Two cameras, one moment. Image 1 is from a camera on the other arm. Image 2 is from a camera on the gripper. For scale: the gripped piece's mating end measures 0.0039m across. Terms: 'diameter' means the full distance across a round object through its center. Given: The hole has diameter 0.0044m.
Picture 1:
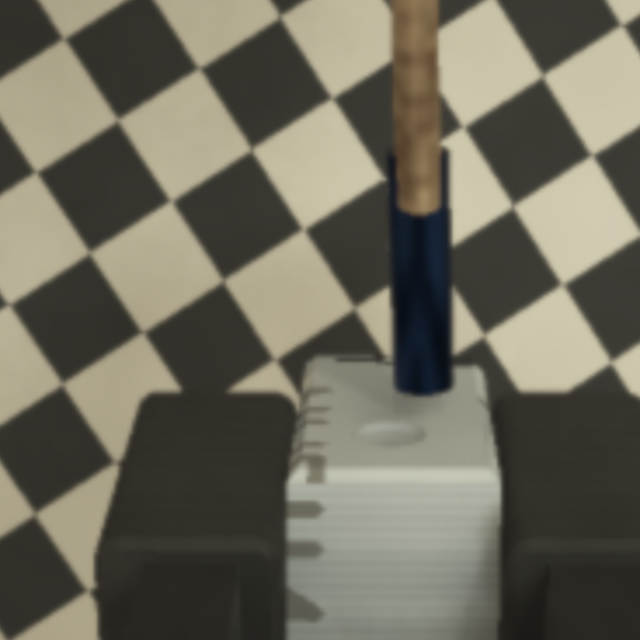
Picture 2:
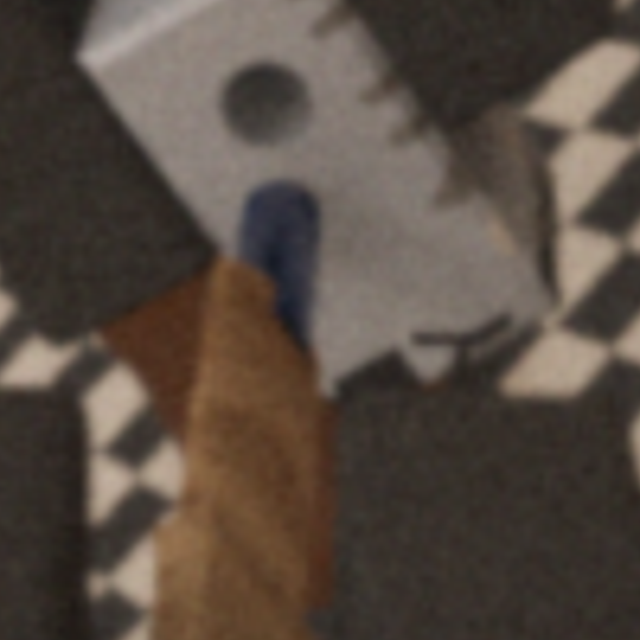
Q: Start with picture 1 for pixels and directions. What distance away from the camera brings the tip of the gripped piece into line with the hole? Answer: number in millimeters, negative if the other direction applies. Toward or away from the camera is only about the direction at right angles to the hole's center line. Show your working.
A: Picture 1: leading end at (423, 386), hole at (390, 434)
Picture 2: leading end at (282, 216), hole at (266, 105)
Let g be the gap along the axis, d the offset away from picture 1's camera, and s the offset to the right in picture 1
s ≈ 2.0 mm
In picture 1 it looks 3.0 mm out along the axis: 0.94 g + 0.33 d = 3.0
In picture 2 it looks 1.5 mm across the axis (right is positive): 0.66 d - 0.76 s = 1.5
Solving: g = 1.6 mm, d = 4.6 mm
Answer: -4.6

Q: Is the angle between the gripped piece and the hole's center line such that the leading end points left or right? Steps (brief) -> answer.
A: Leading end at (423, 386)
20 mm back along its center line: (415, 68)
If it were straight, that would be at (426, 66)
The difference has a component of 10.9 px left
At about 16.75 px/mm, that's 10.9 / 16.75 = 0.7 mm
Its rear end leans asin(0.7 / 20) = 2° that way, so its leading end points right
Answer: Right

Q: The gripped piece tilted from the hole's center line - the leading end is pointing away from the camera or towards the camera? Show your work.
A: If it were straight, the gripped piece would be seen about 72° from end-on
It's seen about 70° from end-on
Its rear end leans 72 - 70 = 2° towards the camera, so its leading end points away from the camera
Answer: Away

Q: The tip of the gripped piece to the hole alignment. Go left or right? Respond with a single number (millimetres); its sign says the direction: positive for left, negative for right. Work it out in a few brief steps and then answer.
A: Leading end at (423, 386), hole at (390, 434)
Gap along the axis ≈ 1.5 mm
Pushed straight in, it lands at (423, 409)
Its miss has a component of 33.4 px right
Scale that way ≈ 16.35 px/mm
Offset = 33.4 / 16.35 = 2.0 mm
Answer: +2.0
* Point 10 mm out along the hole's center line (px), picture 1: (390, 272)
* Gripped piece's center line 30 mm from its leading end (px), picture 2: (244, 526)
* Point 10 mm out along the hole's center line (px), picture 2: (252, 198)
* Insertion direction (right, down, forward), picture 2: [0.10, -0.41, 0.91]
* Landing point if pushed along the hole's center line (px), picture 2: (283, 202)
